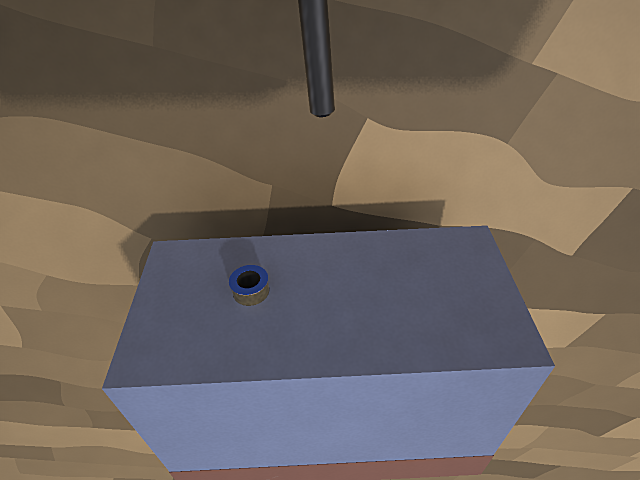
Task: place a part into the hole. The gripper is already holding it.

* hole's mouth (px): [248, 279]
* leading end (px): [322, 113]
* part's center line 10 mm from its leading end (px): [316, 47]
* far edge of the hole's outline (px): [248, 270]
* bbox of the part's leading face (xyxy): [313, 110, 331, 117]
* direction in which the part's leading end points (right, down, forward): [0.09, 0.77, 0.63]
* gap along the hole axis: 32 mm
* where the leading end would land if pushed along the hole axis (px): [326, 252]
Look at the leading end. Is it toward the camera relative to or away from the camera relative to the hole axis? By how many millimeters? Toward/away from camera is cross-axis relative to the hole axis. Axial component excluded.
away, 5 mm
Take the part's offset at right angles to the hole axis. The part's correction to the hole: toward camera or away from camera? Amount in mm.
Toward camera, 5 mm.
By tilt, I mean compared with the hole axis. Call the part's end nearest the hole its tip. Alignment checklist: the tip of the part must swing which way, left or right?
left
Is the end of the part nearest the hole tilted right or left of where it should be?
right
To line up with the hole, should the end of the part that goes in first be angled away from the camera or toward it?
away
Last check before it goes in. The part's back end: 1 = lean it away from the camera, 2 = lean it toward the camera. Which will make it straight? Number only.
2
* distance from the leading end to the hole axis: 17 mm
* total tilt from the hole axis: 5.9°
